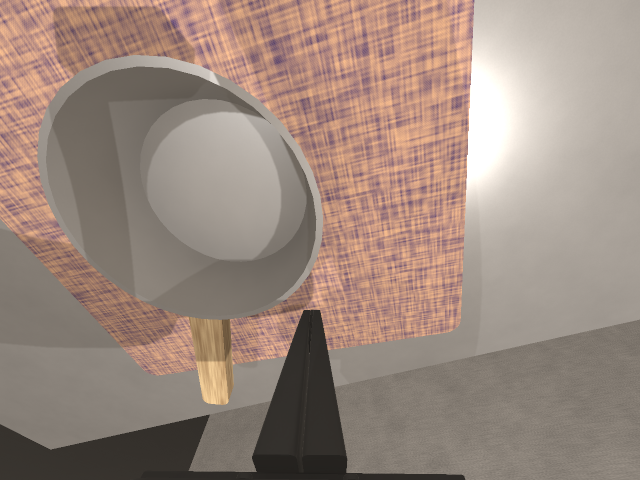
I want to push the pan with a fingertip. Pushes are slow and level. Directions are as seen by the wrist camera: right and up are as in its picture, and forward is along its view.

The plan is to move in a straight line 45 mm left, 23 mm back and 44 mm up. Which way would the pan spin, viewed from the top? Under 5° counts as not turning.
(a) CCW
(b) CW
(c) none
c

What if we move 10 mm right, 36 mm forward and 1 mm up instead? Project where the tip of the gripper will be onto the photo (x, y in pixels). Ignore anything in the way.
[326, 300]

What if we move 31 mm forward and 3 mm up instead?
[313, 299]

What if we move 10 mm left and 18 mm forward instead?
[300, 307]
